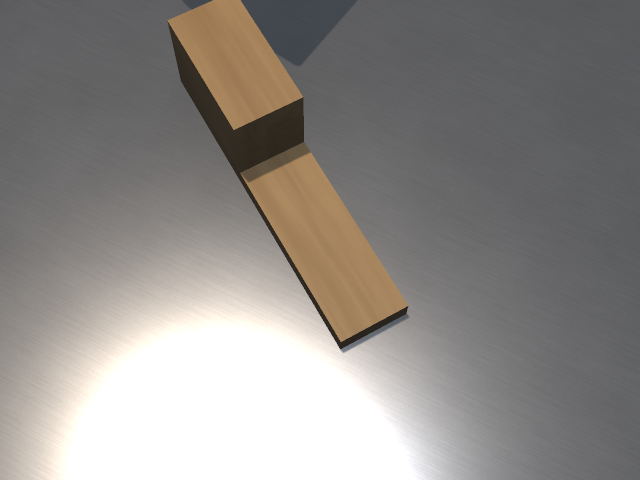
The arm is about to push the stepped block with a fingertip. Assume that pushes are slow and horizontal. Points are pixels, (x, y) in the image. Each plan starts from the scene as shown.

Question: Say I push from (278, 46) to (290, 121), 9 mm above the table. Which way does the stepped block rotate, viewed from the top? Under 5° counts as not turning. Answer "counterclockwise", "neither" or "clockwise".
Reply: neither

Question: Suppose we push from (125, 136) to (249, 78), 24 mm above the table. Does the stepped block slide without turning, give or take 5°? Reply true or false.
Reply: false

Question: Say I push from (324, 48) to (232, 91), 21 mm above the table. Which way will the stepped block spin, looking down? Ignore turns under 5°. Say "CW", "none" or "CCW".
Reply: CCW

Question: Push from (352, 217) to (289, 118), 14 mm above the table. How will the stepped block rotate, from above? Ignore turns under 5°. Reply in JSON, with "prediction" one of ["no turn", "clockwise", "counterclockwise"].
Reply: {"prediction": "counterclockwise"}

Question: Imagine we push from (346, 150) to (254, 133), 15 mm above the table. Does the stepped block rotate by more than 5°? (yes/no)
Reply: no

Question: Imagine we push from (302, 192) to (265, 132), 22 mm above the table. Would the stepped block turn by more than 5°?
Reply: No

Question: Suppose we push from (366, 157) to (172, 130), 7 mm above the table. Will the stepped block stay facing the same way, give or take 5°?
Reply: No.

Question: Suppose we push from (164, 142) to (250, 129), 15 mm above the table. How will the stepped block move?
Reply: It slides along with almost no turn.
